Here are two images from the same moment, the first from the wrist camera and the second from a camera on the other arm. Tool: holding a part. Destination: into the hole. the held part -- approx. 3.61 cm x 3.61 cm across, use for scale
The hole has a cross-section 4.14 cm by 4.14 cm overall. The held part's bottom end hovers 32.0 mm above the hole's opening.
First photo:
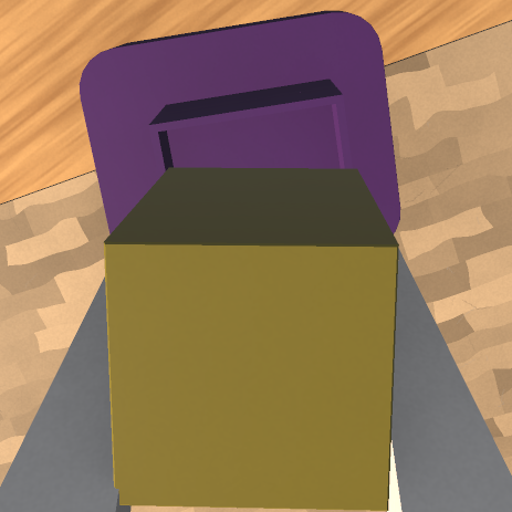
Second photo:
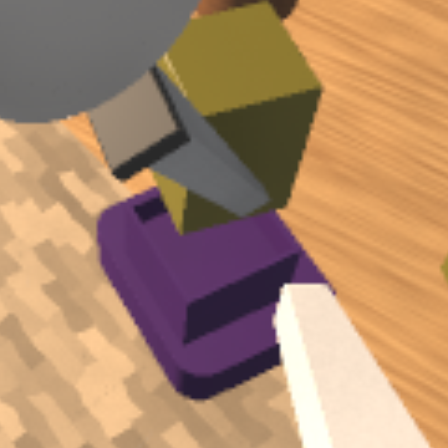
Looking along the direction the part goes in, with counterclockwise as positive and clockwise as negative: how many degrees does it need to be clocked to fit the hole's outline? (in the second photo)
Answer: 9°

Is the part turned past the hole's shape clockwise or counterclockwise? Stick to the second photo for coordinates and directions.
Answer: clockwise

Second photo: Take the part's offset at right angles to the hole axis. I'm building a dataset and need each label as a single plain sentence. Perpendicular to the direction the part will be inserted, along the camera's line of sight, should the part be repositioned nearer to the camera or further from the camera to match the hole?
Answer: It should be repositioned further from the camera.

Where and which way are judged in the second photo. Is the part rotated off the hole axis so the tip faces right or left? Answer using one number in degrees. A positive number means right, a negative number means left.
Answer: -2

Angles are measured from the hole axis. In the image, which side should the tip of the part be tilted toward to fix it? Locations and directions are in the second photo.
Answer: Right

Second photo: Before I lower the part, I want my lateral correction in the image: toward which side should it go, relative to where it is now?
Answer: The right.

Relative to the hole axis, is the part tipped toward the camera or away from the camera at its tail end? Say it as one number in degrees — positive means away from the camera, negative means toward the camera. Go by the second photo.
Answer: 3

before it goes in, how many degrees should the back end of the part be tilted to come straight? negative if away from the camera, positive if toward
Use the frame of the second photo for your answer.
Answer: +3°
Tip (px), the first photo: (262, 258)
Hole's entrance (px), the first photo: (260, 203)
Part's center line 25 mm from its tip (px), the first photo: (258, 301)
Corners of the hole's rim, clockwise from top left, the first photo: (157, 131), (335, 103), (358, 272), (190, 297)
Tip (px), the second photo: (212, 178)
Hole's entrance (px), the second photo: (211, 227)
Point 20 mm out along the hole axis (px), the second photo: (215, 196)
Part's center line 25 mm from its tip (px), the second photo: (221, 128)
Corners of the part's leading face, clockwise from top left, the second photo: (141, 150), (241, 125), (287, 207), (179, 236)
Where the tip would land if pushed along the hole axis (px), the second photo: (205, 230)
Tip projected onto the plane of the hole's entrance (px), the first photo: (262, 213)
